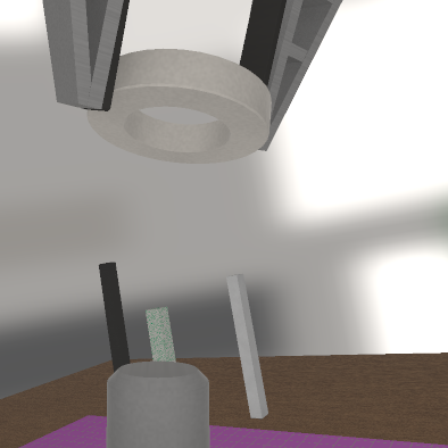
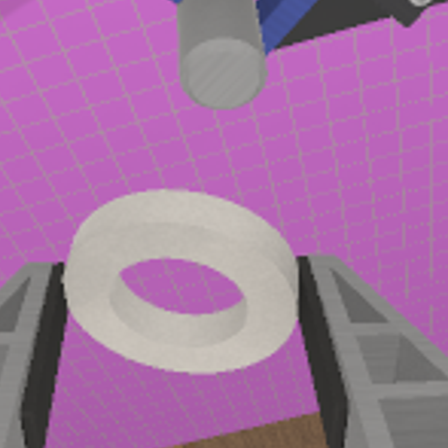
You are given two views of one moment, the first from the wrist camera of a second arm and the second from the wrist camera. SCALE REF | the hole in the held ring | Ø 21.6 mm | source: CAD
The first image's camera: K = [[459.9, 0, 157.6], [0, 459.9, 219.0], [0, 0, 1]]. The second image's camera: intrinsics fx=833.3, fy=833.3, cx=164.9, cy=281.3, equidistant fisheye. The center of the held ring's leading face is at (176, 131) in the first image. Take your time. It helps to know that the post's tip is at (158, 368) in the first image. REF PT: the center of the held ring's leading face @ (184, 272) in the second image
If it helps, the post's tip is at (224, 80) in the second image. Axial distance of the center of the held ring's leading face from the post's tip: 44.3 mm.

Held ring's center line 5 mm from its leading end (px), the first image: (179, 109)
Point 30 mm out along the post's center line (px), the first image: (158, 194)
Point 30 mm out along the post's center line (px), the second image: (234, 186)
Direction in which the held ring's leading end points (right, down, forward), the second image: [0.16, -0.76, 0.63]
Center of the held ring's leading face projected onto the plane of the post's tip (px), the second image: (179, 101)
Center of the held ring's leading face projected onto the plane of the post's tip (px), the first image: (177, 358)
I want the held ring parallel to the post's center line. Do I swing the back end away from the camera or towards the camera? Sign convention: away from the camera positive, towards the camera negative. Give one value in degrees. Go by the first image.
-6
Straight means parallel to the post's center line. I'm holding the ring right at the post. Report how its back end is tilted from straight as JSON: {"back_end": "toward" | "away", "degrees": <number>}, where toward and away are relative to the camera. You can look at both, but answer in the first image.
{"back_end": "away", "degrees": 6}
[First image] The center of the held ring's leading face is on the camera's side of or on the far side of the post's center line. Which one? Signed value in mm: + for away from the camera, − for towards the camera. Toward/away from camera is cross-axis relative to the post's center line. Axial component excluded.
+9
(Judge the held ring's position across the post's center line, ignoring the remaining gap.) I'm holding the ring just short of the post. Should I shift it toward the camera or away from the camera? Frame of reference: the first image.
I should shift it toward the camera.
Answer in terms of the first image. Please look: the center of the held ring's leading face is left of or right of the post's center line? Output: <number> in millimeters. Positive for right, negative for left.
+4
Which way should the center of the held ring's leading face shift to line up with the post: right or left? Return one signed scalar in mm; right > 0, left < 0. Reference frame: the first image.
-4
